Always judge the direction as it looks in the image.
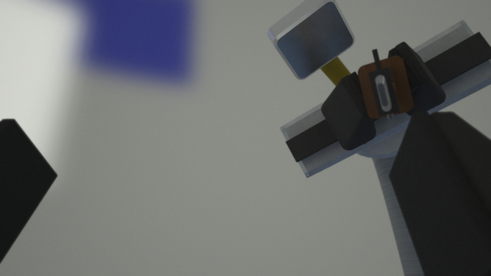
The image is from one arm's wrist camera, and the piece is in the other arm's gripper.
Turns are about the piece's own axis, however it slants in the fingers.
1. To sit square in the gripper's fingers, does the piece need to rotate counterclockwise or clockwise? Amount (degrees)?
16 degrees counterclockwise
